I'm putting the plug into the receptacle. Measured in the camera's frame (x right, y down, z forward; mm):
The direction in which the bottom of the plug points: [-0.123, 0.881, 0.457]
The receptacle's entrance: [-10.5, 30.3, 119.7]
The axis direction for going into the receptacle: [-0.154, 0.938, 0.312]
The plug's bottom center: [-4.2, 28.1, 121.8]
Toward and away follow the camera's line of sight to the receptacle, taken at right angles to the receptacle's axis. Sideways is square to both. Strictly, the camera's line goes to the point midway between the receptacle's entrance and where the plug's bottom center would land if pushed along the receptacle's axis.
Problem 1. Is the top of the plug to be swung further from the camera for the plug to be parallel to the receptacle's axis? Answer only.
yes

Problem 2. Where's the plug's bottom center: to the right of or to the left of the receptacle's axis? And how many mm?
5.8 mm right

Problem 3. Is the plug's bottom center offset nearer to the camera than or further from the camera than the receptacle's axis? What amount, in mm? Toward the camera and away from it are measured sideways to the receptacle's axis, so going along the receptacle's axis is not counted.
2.9 mm further

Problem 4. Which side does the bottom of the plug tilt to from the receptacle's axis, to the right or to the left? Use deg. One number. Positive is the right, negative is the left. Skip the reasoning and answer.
+1.4
